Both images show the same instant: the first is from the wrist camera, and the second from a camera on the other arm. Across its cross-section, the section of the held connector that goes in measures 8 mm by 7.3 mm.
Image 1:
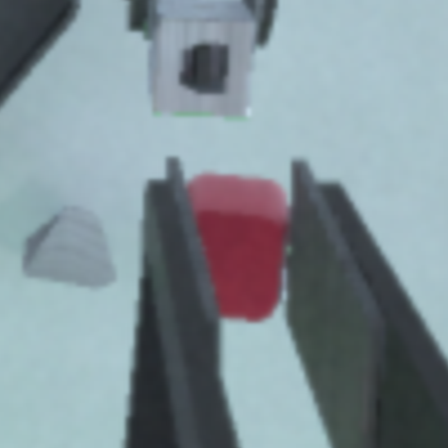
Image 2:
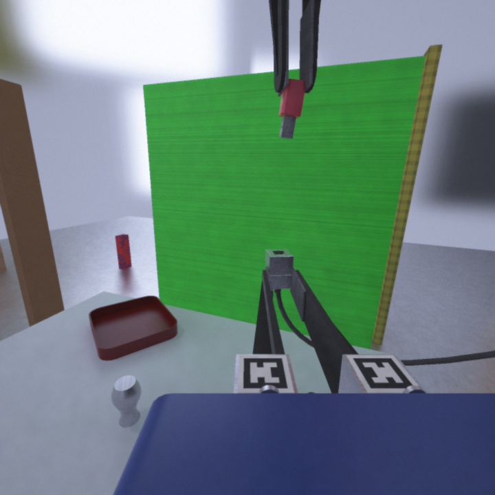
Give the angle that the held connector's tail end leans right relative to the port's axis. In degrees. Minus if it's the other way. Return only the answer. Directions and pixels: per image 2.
7.4
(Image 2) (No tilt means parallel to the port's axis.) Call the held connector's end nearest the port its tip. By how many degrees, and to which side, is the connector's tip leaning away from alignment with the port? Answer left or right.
7.4 degrees, left
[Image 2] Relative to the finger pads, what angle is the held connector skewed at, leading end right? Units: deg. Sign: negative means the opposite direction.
-7.6
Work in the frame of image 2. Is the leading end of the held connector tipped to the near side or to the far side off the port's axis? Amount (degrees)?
3.3° to the far side
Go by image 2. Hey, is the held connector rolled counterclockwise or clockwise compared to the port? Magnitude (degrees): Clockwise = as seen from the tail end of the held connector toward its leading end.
2.0° clockwise
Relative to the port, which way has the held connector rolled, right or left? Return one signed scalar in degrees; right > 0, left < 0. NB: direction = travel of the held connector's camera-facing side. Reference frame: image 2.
-2.0
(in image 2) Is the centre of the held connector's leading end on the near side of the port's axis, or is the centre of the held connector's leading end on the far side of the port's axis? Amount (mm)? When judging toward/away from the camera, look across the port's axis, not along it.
3.1 mm to the far side
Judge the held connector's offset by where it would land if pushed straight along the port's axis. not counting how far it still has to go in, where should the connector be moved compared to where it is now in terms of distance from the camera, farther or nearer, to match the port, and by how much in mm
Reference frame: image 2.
nearer, 3.1 mm
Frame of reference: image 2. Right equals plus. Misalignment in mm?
1.4 mm
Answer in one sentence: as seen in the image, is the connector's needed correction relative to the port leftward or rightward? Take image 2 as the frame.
Its needed correction is leftward.
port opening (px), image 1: [204, 68]
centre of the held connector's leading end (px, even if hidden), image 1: [233, 209]
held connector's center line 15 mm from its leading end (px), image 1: [232, 235]
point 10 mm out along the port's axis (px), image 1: [209, 80]
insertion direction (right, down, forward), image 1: [0.04, -0.19, 0.98]
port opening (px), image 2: [279, 252]
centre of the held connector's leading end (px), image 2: [285, 138]
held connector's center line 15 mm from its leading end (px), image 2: [290, 111]
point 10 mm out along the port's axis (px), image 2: [279, 238]
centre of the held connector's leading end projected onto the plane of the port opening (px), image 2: [281, 251]
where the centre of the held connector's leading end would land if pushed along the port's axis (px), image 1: [190, 83]
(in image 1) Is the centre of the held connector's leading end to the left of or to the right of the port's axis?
left
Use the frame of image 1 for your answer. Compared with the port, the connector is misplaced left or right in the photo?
Left
